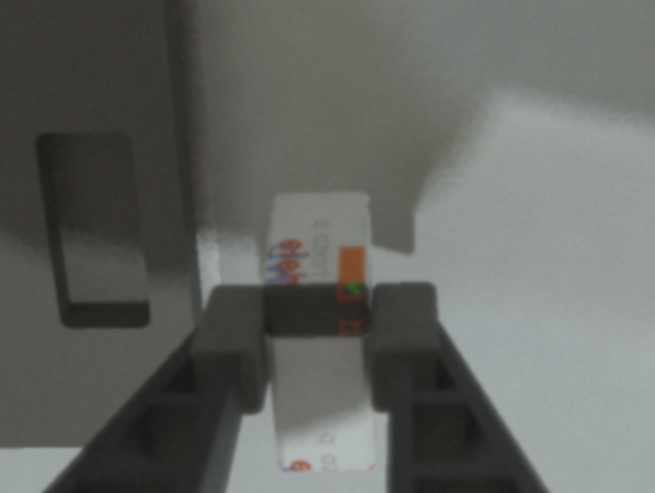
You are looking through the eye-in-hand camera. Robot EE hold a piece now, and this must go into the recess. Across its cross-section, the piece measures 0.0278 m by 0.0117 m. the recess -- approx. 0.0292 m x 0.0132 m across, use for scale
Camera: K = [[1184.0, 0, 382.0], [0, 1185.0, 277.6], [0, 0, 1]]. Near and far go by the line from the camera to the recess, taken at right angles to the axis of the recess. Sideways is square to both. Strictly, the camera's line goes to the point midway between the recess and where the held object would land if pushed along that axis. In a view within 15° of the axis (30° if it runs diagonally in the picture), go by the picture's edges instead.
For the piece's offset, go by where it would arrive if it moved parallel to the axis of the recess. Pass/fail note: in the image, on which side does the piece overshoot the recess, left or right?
Right
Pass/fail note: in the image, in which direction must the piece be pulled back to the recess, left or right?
Left
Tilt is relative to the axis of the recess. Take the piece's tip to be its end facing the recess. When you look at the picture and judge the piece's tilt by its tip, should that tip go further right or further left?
The tip should go further right.
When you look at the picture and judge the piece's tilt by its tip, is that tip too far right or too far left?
The tip is too far left.
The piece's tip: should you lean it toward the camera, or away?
away
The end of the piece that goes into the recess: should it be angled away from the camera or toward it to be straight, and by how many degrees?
Away from the camera, 10°
